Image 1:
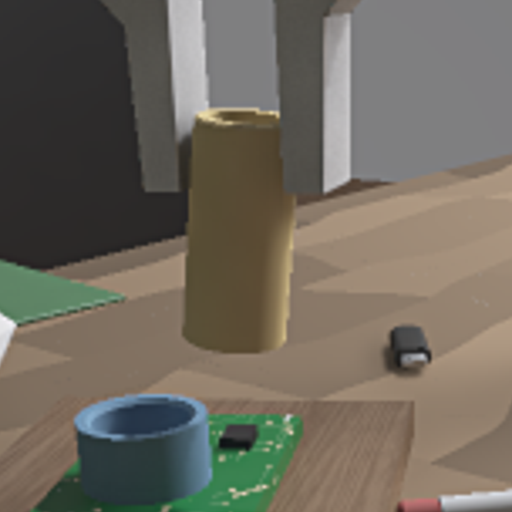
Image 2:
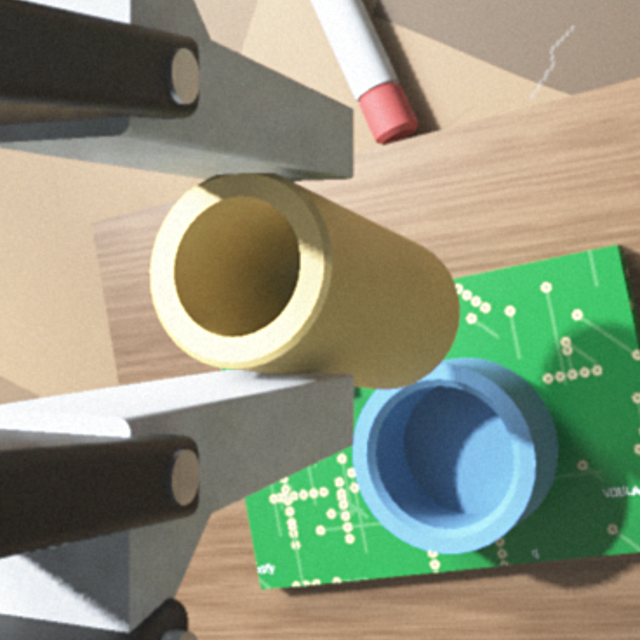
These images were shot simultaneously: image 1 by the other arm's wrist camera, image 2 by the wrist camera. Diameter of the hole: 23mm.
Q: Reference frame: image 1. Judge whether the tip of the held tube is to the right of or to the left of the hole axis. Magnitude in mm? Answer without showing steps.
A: right, 22 mm
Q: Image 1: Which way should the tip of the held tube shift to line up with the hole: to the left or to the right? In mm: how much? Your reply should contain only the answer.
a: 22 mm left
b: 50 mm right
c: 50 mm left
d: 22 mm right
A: a
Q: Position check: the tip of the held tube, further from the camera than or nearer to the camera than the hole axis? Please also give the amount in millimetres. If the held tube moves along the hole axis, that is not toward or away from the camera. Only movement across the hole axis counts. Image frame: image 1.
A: nearer, 9 mm
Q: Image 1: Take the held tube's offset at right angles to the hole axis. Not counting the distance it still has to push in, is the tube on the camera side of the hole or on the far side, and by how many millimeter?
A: On the camera side, 9 mm.
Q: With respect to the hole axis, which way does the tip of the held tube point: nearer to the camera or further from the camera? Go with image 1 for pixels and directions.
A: further
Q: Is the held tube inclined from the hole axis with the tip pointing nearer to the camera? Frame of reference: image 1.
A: no
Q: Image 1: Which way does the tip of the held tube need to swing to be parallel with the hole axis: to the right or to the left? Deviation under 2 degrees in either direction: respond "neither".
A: right
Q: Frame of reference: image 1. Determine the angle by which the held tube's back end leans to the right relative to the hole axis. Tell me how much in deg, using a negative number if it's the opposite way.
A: 6.7
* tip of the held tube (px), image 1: (233, 336)
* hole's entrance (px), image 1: (140, 415)
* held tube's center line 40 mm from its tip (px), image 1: (245, 154)
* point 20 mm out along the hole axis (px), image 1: (133, 331)
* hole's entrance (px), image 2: (440, 458)
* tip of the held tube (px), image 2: (385, 313)
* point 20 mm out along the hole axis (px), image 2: (397, 477)
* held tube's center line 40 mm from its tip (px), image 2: (266, 276)
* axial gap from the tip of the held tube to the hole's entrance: 20 mm
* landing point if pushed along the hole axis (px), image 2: (429, 309)
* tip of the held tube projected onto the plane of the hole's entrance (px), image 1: (239, 422)
